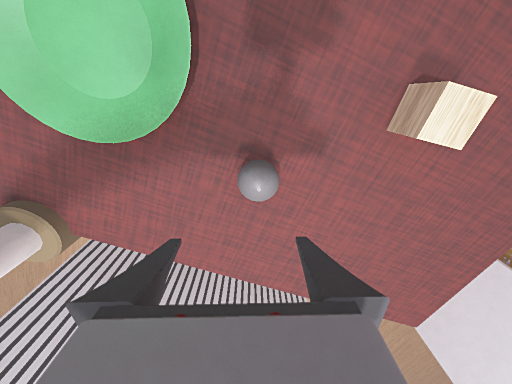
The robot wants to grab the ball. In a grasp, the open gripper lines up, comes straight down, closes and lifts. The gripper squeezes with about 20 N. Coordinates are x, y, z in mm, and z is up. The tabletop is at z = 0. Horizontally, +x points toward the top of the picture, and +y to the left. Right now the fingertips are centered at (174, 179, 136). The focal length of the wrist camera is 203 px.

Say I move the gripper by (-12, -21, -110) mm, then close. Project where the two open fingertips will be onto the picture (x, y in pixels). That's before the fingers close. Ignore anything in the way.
(232, 187) and (294, 186)

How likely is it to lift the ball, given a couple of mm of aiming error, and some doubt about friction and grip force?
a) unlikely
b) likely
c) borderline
b
